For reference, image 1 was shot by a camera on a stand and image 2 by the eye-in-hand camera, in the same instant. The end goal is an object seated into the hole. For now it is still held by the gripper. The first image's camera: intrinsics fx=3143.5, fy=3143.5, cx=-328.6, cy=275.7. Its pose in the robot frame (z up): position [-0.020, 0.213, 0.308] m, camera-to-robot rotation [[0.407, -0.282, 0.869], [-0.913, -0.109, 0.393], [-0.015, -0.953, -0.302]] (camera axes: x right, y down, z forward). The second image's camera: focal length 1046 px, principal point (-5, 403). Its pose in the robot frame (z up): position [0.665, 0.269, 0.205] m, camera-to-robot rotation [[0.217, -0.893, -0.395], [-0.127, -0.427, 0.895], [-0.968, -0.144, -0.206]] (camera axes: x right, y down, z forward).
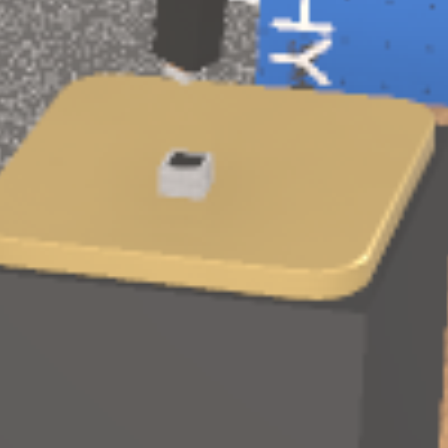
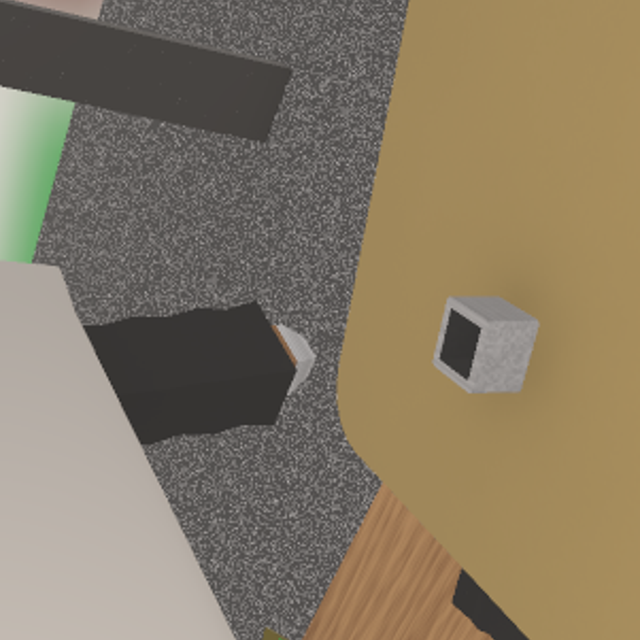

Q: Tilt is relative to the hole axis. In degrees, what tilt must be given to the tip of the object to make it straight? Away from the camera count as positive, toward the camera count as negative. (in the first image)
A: -6°
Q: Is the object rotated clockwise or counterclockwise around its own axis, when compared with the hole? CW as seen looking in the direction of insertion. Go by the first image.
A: clockwise
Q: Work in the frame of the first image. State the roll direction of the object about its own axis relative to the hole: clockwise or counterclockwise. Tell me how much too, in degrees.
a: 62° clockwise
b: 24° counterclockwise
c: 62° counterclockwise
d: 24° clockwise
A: d
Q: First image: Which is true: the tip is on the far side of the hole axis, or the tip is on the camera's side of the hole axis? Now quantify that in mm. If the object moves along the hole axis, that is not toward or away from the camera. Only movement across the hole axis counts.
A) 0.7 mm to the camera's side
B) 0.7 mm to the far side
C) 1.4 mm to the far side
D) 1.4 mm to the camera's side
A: D
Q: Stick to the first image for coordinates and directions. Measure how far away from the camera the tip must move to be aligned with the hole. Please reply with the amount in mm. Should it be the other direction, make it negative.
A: 1.4
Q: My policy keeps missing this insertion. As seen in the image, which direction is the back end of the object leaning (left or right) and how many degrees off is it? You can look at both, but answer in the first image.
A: Right, 6 degrees
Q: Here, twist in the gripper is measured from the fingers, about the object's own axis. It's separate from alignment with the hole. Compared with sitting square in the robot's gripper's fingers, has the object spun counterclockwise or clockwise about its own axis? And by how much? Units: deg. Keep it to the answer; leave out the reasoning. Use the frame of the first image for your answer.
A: 23° clockwise
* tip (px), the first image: (183, 78)
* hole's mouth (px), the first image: (186, 160)
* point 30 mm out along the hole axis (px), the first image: (184, 34)
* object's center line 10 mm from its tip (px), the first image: (188, 38)
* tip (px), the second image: (305, 357)
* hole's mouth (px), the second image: (459, 344)
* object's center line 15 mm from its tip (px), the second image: (194, 372)
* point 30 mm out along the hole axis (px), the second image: (232, 347)
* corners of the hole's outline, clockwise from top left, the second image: (451, 308), (480, 328), (467, 380), (439, 358)
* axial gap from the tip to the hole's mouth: 20.3 mm
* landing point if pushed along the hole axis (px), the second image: (457, 354)
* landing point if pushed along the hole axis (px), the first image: (185, 163)
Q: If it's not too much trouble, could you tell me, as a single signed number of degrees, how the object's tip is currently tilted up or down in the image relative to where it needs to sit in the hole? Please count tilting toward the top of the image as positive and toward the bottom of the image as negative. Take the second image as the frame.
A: +7°
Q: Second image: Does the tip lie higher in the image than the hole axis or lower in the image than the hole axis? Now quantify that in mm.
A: 1.3 mm lower
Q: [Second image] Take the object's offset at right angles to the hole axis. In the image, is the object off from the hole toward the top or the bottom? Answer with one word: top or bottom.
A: bottom
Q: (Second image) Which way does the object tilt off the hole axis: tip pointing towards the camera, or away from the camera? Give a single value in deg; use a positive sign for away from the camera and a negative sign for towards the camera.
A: 5
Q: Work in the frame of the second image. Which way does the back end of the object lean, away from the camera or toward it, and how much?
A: Toward the camera, 5 degrees.
